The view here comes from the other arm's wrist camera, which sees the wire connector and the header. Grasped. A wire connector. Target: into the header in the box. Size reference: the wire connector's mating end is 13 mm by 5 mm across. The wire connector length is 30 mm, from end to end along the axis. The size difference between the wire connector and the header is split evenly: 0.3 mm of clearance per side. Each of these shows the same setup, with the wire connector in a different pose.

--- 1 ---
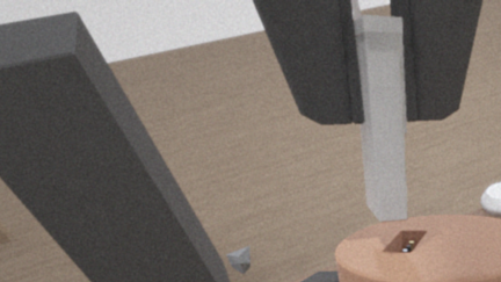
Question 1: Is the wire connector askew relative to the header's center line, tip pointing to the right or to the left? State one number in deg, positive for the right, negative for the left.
-1.9

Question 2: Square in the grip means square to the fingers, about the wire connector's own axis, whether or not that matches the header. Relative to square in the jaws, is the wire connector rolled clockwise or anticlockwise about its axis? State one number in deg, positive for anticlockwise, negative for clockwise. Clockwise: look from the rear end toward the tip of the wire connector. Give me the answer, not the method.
0.0

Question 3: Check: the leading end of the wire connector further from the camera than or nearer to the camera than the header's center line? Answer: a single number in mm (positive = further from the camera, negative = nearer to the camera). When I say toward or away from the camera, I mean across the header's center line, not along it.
-2.5
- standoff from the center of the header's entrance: 6.2 mm

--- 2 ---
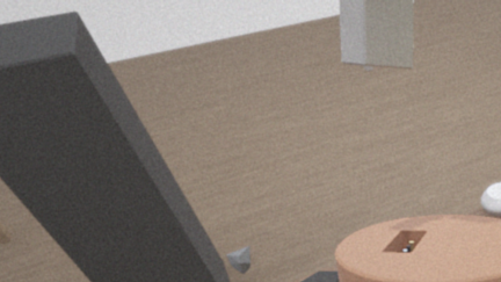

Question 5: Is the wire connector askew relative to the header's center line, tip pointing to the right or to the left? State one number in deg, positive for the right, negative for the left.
-5.1

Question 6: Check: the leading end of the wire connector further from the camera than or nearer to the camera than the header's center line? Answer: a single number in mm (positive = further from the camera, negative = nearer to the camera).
2.6
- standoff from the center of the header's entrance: 29.7 mm
